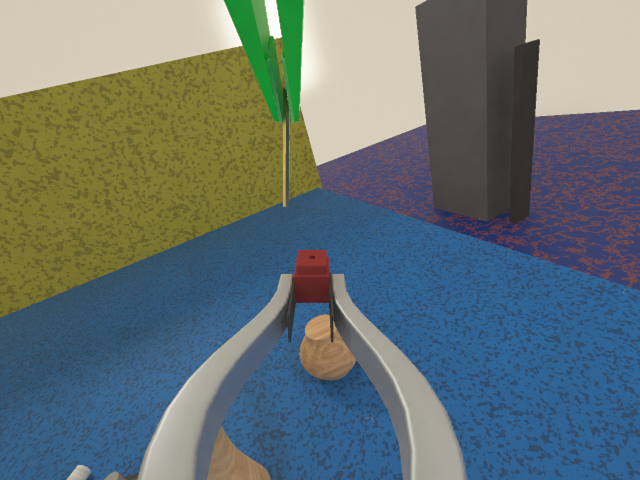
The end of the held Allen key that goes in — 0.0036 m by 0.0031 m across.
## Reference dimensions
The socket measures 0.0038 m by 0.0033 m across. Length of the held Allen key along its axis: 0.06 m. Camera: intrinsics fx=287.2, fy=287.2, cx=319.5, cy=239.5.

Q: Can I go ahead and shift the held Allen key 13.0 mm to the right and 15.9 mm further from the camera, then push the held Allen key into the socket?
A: Not yet. That move goes the wrong way. Tilt the held Allen key's tail end 3.5° to the left, pivoting on its tip. Shift the held Allen key 13.0 mm to the right and 15.9 mm nearer to the camera. Then push it straight in.
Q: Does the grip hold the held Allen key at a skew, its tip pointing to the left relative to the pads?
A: yes
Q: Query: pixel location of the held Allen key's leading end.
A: (285, 206)
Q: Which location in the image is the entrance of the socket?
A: (312, 257)
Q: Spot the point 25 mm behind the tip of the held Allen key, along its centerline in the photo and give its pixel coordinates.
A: (286, 159)
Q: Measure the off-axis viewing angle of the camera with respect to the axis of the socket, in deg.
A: 57.7
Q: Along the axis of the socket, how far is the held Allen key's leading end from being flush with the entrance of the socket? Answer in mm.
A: 23.4 mm
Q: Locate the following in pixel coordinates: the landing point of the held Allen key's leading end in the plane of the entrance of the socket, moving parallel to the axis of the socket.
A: (288, 243)
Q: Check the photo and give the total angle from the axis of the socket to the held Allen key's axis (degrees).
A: 4.0
